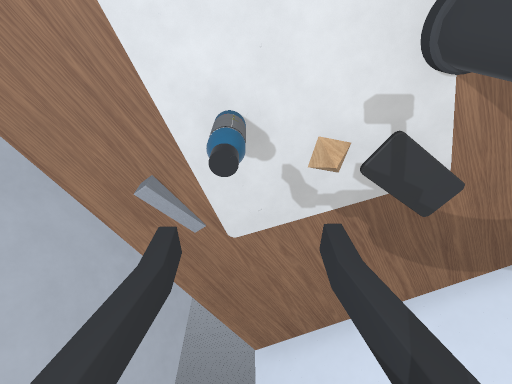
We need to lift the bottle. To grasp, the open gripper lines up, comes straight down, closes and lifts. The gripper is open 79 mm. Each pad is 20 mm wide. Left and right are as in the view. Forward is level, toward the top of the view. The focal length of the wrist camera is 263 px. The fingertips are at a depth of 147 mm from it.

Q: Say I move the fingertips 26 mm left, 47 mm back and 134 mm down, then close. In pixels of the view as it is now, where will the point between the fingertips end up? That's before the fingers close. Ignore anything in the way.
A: (226, 185)

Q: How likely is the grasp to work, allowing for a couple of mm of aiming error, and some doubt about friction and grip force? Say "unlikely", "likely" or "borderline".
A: unlikely

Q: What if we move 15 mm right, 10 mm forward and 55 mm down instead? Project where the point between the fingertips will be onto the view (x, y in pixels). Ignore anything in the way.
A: (270, 175)
